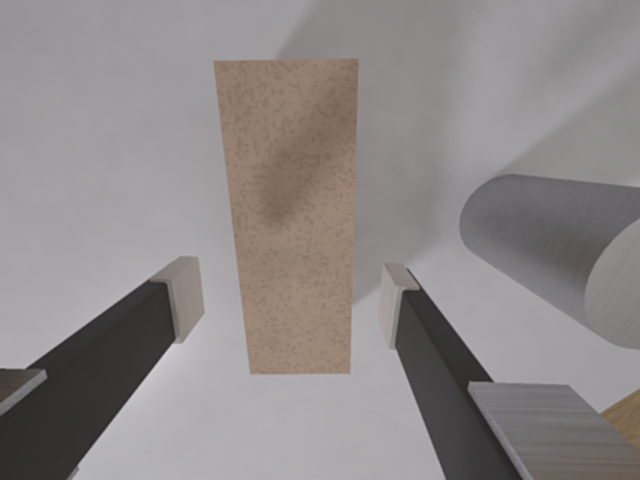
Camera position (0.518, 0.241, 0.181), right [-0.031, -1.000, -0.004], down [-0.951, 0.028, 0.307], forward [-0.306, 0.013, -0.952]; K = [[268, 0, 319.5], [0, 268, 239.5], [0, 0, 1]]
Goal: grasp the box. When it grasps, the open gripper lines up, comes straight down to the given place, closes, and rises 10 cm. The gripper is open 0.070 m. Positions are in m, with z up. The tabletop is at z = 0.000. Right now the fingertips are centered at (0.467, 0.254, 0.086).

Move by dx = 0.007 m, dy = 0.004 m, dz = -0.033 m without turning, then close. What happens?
It's held firmly, and lifts cleanly.

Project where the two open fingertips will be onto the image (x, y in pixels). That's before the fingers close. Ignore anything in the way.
(219, 242) and (358, 247)

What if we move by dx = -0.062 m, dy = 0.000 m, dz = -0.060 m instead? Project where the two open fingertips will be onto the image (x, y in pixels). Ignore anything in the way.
(255, 325) and (358, 329)

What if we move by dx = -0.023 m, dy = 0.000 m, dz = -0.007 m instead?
(217, 325) and (374, 329)

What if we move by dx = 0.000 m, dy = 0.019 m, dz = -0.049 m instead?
(205, 246) and (328, 250)

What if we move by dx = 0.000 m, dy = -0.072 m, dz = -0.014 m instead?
(379, 266) and (536, 271)

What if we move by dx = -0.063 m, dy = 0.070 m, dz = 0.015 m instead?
(46, 443) and (214, 448)

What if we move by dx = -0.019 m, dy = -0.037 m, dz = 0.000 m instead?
(300, 325) and (468, 330)

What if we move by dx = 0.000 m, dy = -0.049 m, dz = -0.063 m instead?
(325, 235) and (438, 239)

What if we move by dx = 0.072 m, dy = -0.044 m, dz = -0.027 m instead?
(308, 91) and (480, 97)
